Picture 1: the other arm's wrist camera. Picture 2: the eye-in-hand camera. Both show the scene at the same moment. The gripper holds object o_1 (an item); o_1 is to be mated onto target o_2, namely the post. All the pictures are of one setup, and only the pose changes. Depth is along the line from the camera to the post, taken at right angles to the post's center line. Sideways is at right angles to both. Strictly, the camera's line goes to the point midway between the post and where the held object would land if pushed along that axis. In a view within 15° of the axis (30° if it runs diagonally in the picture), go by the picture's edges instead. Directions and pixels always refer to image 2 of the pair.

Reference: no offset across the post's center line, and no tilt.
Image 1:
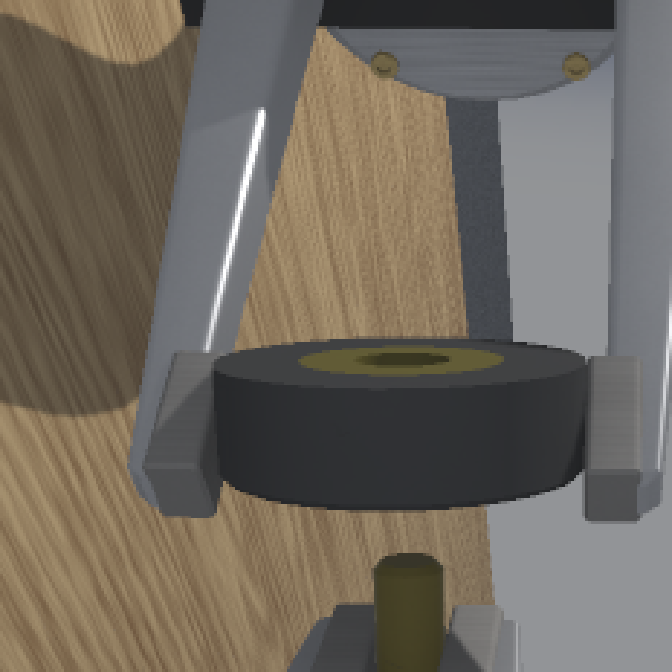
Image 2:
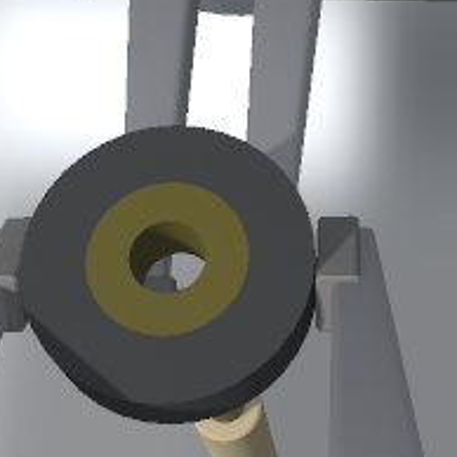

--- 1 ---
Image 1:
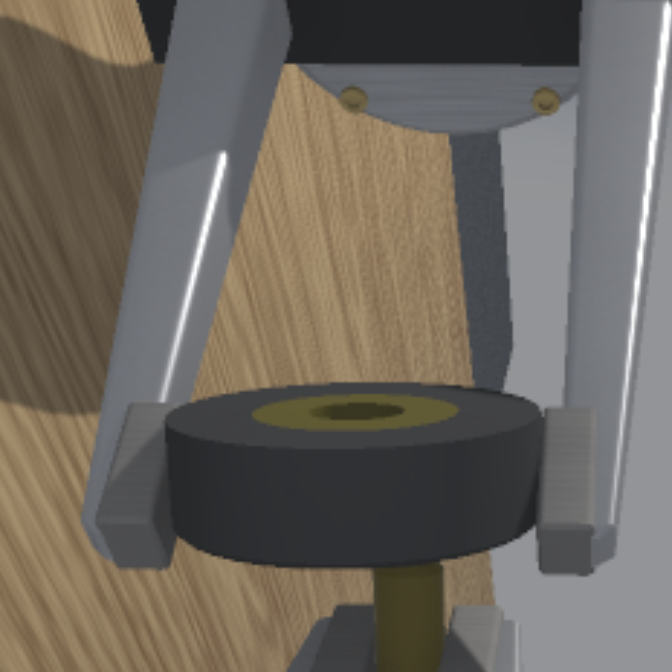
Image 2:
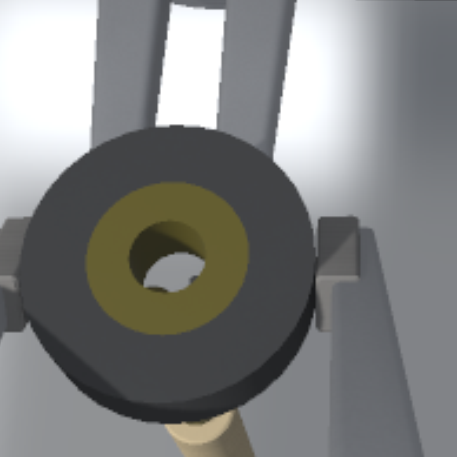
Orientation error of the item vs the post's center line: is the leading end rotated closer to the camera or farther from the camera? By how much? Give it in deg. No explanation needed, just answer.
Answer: 0°

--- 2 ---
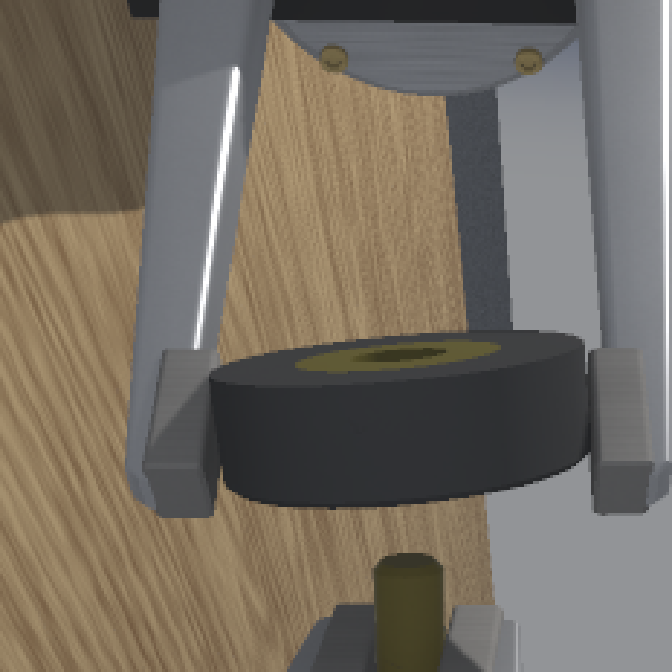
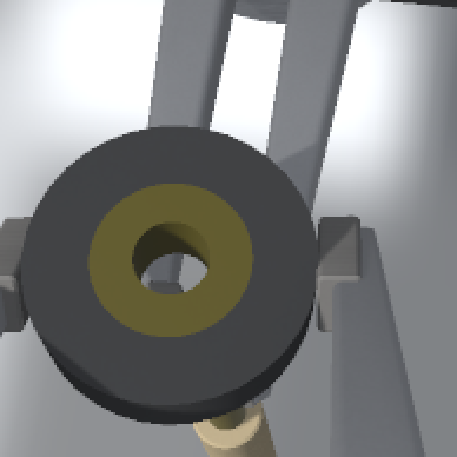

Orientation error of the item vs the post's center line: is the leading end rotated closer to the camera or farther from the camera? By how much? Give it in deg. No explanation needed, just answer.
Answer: 2° farther

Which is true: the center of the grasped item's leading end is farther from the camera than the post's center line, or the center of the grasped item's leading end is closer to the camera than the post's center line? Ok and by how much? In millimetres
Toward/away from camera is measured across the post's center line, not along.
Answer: 2 mm farther

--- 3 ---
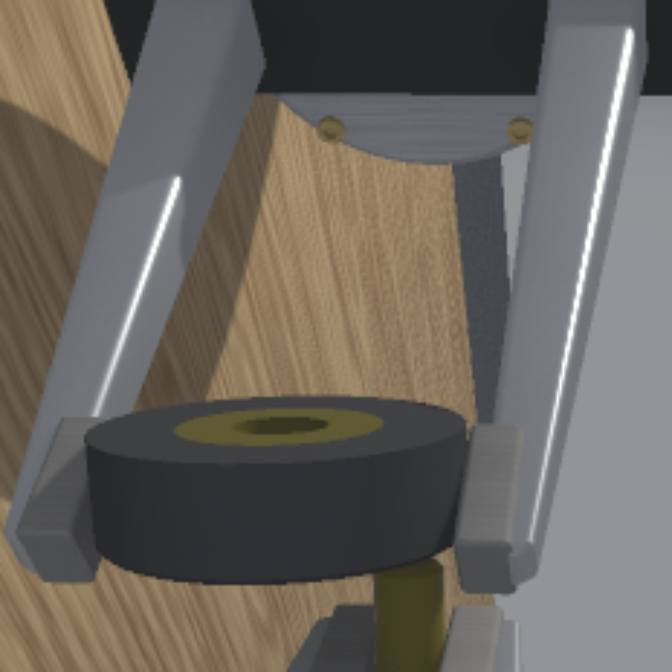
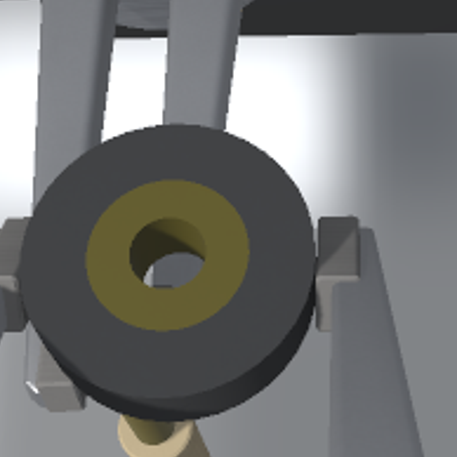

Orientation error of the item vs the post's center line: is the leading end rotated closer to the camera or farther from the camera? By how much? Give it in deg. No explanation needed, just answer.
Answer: 0°

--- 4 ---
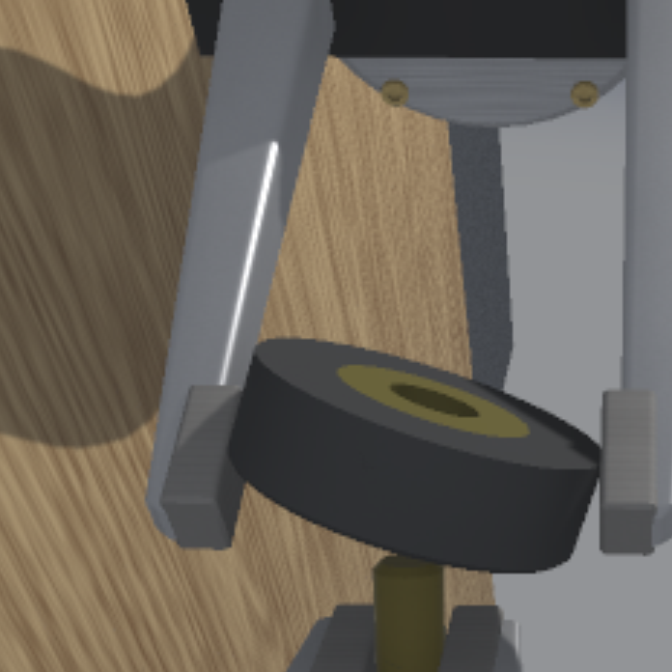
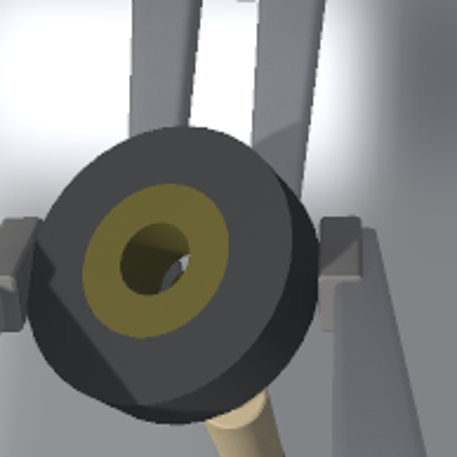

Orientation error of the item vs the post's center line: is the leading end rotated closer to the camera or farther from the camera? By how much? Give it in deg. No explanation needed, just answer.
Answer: 7° closer

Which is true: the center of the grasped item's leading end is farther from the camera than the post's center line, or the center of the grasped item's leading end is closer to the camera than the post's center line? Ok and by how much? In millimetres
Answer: 2 mm closer
